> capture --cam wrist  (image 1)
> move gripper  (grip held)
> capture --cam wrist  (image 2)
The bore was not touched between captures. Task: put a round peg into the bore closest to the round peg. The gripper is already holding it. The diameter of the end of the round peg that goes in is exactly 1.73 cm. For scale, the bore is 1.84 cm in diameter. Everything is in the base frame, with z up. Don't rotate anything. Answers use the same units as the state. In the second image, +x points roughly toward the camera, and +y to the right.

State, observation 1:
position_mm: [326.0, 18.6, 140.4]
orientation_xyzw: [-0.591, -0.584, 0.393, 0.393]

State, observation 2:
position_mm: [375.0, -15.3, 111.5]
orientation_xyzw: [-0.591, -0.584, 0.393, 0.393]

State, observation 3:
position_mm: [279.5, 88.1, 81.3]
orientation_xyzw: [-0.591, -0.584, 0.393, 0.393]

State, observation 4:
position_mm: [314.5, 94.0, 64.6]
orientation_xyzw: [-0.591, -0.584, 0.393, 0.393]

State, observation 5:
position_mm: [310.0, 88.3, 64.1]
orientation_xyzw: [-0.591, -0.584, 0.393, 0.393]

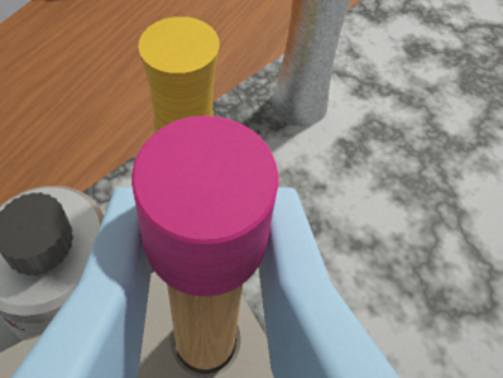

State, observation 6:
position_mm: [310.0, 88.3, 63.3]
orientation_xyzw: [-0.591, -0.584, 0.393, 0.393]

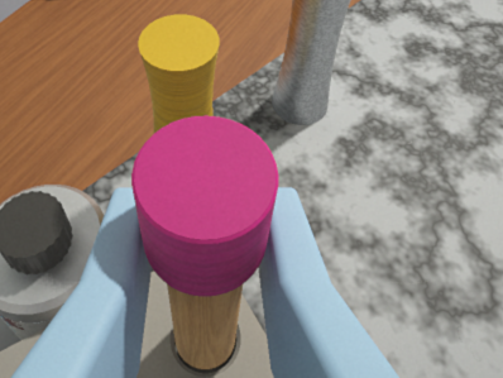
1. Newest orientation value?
[-0.591, -0.584, 0.393, 0.393]
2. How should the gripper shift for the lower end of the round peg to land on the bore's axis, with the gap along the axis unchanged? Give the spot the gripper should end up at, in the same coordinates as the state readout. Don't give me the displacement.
[309.6, 88.4, 63.3]
